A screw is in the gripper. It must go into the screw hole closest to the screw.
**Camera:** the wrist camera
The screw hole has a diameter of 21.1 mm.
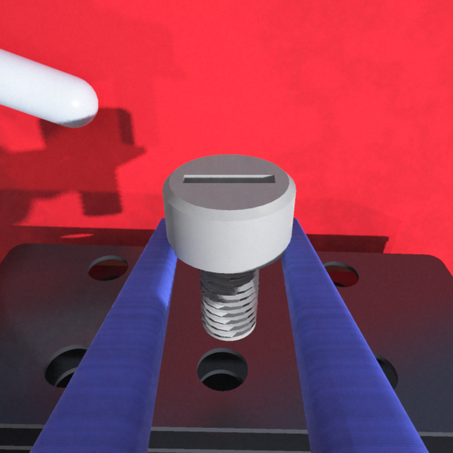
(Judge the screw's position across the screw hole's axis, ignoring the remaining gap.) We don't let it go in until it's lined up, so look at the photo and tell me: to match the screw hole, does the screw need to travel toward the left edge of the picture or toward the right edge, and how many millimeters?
Toward the left edge, 1.7 mm
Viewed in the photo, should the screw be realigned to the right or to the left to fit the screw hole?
Left
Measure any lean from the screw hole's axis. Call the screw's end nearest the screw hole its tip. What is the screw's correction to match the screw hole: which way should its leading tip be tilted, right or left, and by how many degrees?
Left, 2.0 degrees
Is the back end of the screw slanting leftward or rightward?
It slants leftward.
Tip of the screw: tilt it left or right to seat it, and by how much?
Left by 2.0°
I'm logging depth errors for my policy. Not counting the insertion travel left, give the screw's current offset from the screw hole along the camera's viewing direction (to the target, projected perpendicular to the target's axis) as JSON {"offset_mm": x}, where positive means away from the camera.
{"offset_mm": -4.3}
